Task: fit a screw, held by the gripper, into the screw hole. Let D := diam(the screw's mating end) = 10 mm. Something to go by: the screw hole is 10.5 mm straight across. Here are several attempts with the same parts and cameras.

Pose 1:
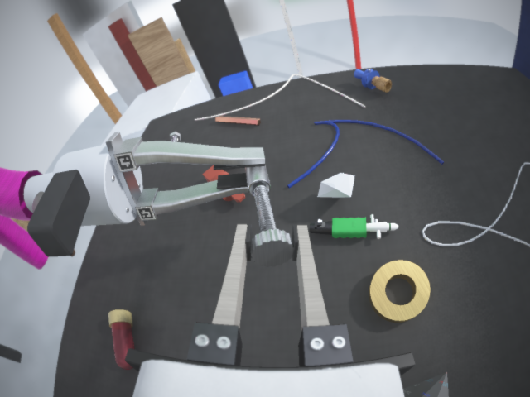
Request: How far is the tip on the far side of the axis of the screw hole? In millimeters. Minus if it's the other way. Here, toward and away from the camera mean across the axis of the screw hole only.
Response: -4.0
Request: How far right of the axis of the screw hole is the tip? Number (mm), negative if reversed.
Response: 0.6

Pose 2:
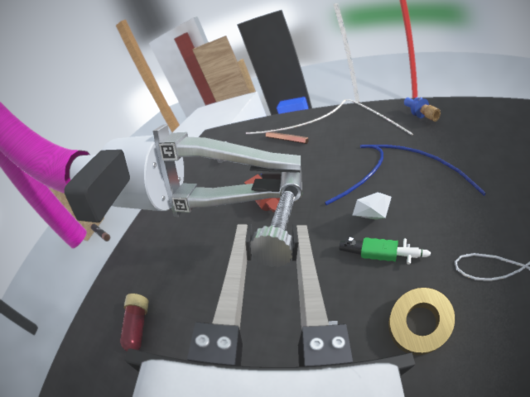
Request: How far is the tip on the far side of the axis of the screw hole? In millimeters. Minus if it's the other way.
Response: -2.0
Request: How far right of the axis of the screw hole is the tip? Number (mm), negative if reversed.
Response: -2.1

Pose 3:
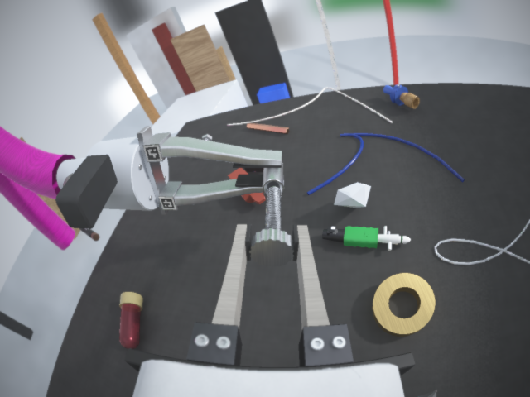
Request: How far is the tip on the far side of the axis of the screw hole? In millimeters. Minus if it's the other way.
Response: -7.8
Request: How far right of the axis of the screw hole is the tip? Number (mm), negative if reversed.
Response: 0.7

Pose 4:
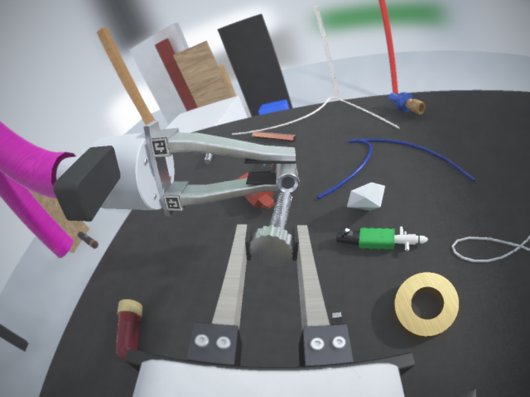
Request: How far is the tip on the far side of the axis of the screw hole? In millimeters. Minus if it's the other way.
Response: 5.4
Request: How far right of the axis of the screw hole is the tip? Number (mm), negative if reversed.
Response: -2.9

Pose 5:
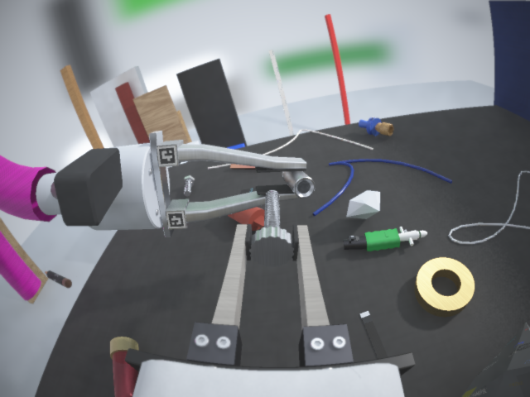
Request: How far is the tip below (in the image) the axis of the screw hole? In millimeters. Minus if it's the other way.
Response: 2.7
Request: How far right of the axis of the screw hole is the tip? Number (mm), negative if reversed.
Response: -25.9

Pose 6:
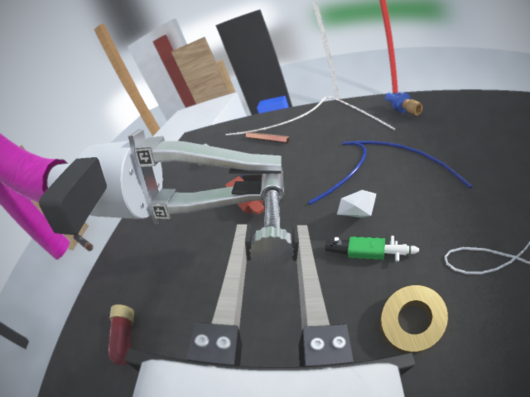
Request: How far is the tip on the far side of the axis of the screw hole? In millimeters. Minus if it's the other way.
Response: 0.0
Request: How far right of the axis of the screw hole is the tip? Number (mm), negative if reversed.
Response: 0.0

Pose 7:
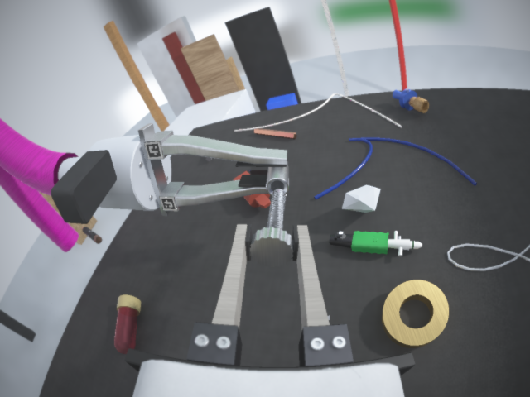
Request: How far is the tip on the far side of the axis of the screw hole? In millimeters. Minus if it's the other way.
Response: 0.7
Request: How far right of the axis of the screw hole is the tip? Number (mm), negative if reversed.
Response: 1.4

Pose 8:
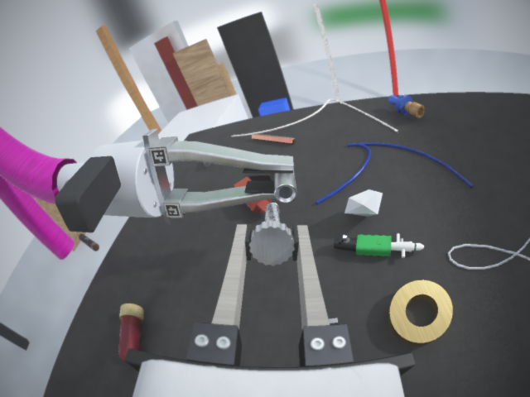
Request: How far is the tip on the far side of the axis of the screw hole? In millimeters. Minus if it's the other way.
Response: 7.0
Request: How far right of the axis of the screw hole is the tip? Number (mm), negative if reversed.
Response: -10.3
